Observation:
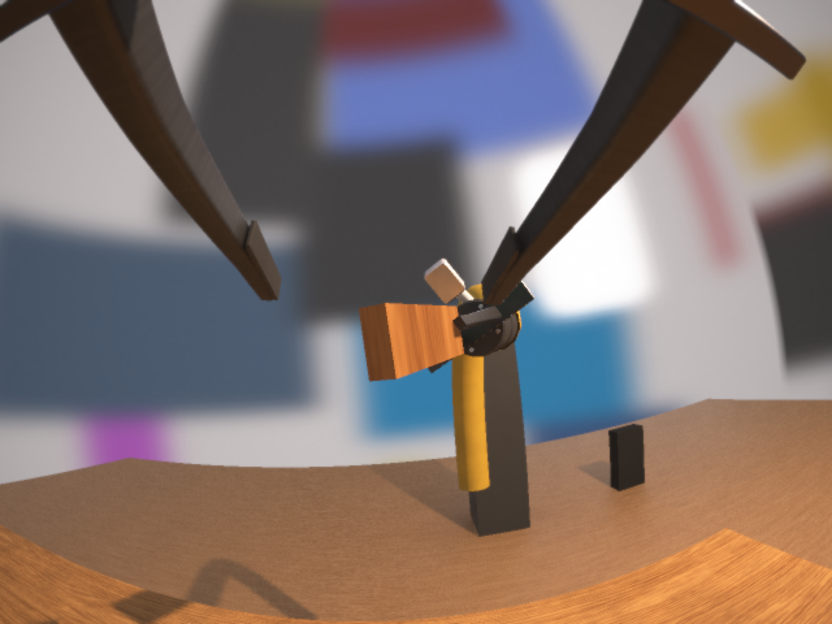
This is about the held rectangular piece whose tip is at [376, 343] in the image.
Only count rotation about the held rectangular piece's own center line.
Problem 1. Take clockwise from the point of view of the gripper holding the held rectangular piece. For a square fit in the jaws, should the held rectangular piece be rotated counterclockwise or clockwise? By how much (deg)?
27° clockwise

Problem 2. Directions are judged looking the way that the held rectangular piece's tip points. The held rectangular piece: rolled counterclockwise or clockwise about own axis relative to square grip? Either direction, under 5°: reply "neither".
Counterclockwise

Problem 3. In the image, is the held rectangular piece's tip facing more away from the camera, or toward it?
Toward

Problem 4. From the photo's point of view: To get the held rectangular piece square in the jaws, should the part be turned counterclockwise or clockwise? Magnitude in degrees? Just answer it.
27° counterclockwise
